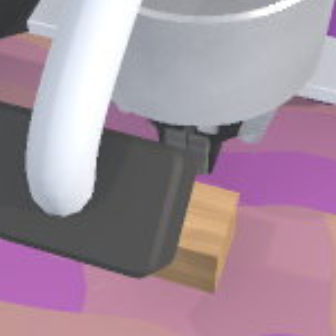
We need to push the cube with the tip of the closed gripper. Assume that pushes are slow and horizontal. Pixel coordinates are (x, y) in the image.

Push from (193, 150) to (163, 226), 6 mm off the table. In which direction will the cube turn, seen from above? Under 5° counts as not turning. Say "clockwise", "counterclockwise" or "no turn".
counterclockwise

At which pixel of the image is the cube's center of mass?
(190, 234)

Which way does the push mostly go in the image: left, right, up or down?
down
